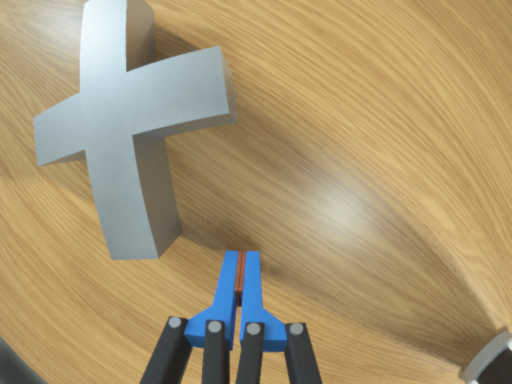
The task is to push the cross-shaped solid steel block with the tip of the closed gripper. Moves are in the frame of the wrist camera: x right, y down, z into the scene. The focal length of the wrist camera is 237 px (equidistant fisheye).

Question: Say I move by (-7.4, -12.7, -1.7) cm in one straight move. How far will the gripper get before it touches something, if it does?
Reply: About 3.6 cm
